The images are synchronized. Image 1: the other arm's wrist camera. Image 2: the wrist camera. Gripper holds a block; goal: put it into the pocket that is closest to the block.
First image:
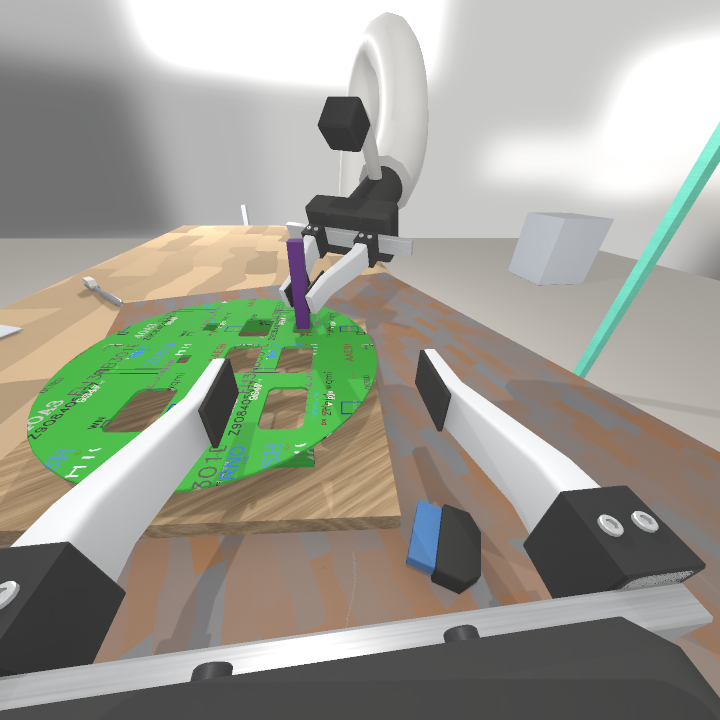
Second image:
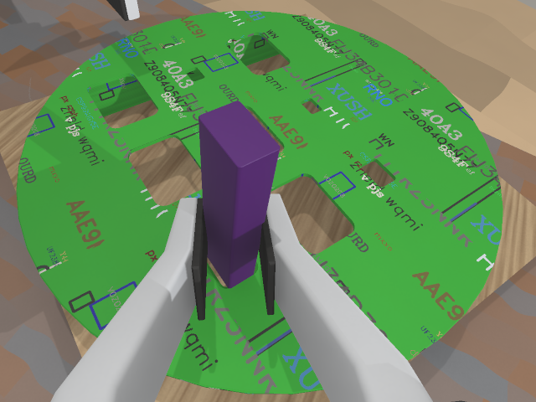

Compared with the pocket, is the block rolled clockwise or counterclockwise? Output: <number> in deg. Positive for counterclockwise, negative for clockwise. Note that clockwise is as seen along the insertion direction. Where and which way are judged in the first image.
1
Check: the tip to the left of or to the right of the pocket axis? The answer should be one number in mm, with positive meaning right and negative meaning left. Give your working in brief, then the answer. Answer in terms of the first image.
Tip at (303, 324), pocket at (302, 327)
Gap along the axis ≈ 0.5 mm
Pushed straight in, it lands at (303, 325)
Its miss has a component of 1.3 px right
Scale that way ≈ 1.16 px/mm
Offset = 1.3 / 1.16 = 1.1 mm
=> 1.1
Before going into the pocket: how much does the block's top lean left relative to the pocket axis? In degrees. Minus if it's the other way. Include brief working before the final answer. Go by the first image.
Tip at (303, 324)
50 mm back along its center line: (297, 266)
If it were straight, that would be at (299, 267)
The difference has a component of 1.4 px left
At about 1.3 px/mm, that's 1.4 / 1.3 = 1.1 mm
Its top leans asin(1.1 / 50) = 1° that way, so its tip points right
=> 1
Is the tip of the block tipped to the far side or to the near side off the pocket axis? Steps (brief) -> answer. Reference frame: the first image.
If it were straight, the block would be seen about 63° from end-on
It's seen about 65° from end-on
Its top leans 65 - 63 = 2° to the far side, so its tip points to the near side
=> near side
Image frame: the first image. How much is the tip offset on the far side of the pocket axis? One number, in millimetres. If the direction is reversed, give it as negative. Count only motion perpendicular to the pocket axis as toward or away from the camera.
2.8
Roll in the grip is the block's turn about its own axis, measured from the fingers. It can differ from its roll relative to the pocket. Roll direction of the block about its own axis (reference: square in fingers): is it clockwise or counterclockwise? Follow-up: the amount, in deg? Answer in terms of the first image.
30° counterclockwise
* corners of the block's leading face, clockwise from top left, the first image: (298, 321), (310, 320), (309, 329), (296, 329)
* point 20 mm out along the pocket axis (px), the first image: (300, 305)
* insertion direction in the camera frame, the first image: [-0.03, 0.83, 0.55]
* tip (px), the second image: (229, 263)
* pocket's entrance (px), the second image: (227, 256)
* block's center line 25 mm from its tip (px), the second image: (231, 230)
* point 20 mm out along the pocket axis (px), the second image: (226, 230)
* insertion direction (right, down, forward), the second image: [-0.07, 0.56, 0.83]
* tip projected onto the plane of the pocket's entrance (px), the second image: (229, 263)
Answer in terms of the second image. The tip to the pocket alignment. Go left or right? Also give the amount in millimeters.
0.8 mm left
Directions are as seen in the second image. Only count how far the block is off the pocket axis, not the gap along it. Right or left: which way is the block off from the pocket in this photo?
It's off to the right.
